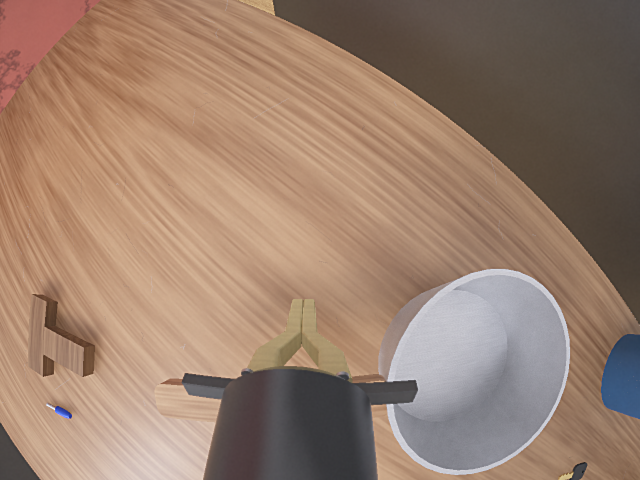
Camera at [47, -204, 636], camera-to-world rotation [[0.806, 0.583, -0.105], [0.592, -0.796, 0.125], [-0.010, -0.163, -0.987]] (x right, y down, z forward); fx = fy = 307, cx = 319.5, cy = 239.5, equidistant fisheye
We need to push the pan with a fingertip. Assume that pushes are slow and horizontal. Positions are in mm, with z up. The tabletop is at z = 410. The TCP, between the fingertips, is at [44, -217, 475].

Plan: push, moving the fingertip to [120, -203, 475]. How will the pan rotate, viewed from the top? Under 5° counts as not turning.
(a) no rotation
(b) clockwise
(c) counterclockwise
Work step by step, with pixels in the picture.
The push goes from [303, 307] to [431, 364].
In the picture, it goes mostly right.
The center of mass is at [452, 367]. Projected to the push's height, it's at [477, 381].
The push's line passes through the center of mass.
Pushing right, through the center of mass, slides it with almost no turn.
Answer: a
